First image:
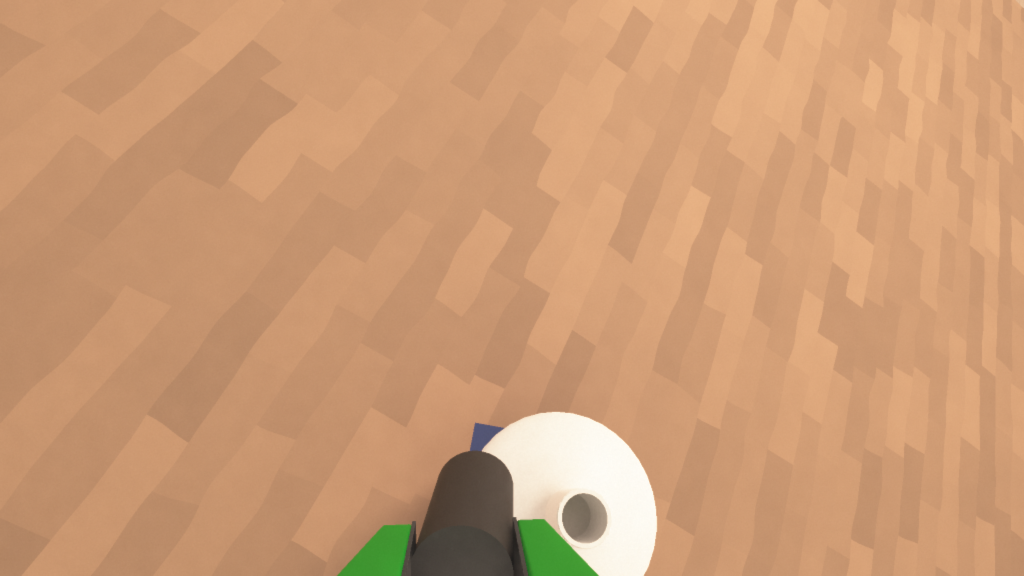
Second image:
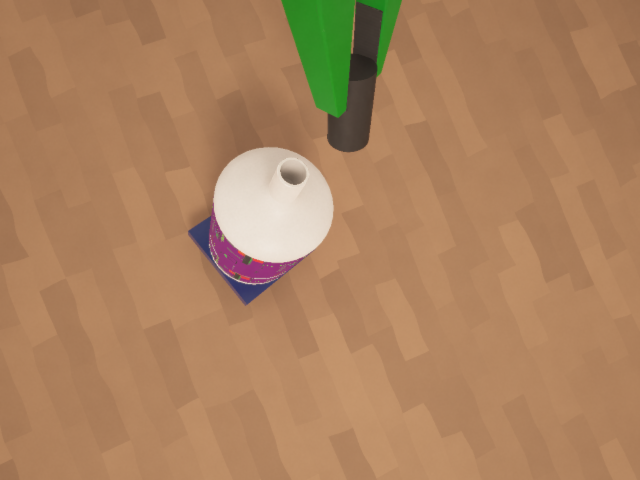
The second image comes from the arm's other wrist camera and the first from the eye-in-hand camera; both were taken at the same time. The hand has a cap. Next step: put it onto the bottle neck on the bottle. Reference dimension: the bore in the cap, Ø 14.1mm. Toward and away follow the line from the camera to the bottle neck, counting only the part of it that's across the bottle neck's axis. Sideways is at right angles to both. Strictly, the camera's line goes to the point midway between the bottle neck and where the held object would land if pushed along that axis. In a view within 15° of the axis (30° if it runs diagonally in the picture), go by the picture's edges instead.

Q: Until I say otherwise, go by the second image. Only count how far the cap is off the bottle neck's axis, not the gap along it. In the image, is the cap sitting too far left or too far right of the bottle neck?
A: Right

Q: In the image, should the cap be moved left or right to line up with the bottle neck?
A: Left

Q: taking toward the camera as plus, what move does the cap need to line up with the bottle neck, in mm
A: +24 mm

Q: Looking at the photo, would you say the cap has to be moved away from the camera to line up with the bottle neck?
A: No

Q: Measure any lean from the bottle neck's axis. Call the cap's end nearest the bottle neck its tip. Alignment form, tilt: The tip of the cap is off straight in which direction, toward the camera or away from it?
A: The tip is off straight by 10° toward the camera.

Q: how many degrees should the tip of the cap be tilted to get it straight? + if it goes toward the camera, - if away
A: -10°

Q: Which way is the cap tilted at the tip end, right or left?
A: Right

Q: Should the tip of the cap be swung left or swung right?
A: It should be swung left.
